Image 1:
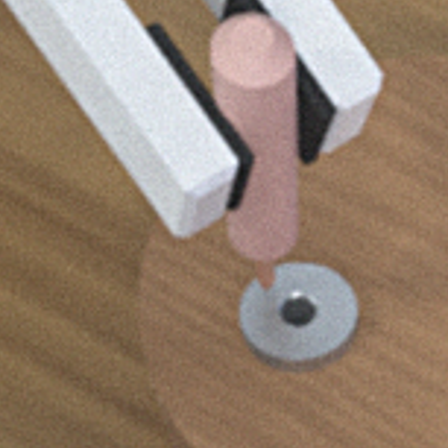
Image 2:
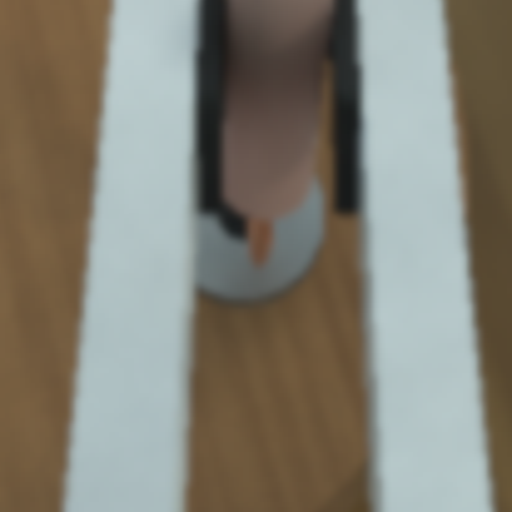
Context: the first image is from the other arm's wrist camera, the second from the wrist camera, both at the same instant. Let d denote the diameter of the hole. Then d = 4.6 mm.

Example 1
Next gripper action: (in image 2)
Tilt the held tool's top 3 deg left and 11 deg to the near side, pivoting on its tip. Shift the held tool 1 mm left and 5 mm to the far side. Then guide it straight in.
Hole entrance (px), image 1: (298, 310)
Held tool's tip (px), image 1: (266, 290)
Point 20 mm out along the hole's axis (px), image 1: (283, 206)
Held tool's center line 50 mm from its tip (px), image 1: (253, 55)
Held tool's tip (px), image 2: (258, 267)
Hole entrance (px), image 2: (243, 213)
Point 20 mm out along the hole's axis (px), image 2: (240, 137)
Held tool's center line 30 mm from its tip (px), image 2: (273, 82)
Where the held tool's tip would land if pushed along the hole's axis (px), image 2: (258, 268)
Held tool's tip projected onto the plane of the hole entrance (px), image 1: (267, 291)
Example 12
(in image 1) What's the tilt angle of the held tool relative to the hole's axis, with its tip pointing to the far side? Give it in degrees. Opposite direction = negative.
+11
